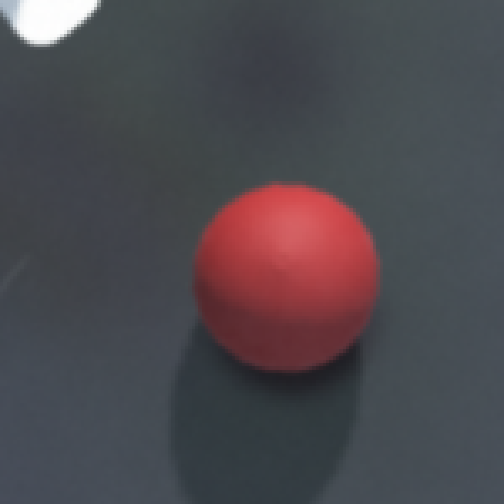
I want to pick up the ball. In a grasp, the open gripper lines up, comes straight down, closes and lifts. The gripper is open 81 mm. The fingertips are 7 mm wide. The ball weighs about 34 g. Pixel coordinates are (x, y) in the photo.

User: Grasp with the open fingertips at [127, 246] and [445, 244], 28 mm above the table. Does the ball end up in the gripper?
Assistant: Yes
